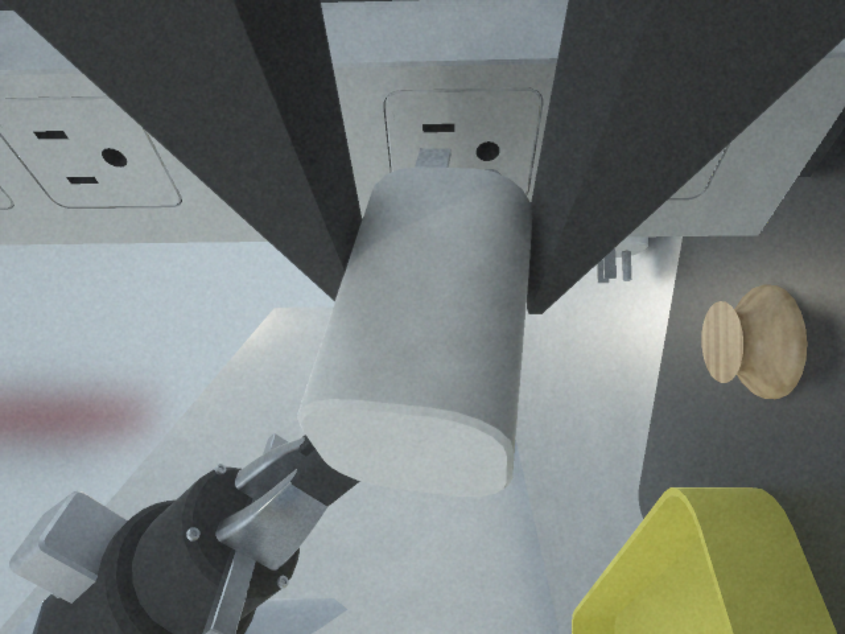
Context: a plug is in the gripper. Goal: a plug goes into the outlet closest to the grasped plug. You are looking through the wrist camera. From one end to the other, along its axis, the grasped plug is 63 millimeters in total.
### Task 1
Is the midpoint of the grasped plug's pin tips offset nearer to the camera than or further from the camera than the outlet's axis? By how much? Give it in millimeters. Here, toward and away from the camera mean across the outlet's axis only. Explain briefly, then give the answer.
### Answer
Tip at (462, 175), outlet at (461, 152)
Gap along the axis ≈ 10.7 mm
Pushed straight in, it lands at (461, 143)
Its miss has a component of 8.3 px nearer to the camera
Scale that way ≈ 3.71 px/mm
Offset = 8.3 / 3.71 = 2.2 mm
Answer: nearer, 2.2 mm

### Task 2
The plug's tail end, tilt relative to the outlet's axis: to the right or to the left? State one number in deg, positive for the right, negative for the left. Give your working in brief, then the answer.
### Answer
Tip at (462, 175)
50 mm back along its center line: (422, 383)
If it were straight, that would be at (471, 386)
The difference has a component of 49.1 px to the left
At about 6.31 px/mm, that's 49.1 / 6.31 = 7.8 mm
Its tail end leans asin(7.8 / 50) = 9° that way, so its tip points to the right
Answer: -9

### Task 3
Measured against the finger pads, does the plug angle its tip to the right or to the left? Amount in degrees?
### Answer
right, 9°

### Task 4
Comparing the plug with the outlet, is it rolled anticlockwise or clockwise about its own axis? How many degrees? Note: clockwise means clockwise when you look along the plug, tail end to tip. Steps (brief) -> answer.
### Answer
Across its tip, its midline runs from (424, 175) to (501, 176)
Matched to the outlet, that would run from (424, 172) to (501, 179)
So it's rolled about 5° anticlockwise
Answer: anticlockwise, 5°
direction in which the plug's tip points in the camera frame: [0.16, -0.81, 0.57]
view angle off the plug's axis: 40°
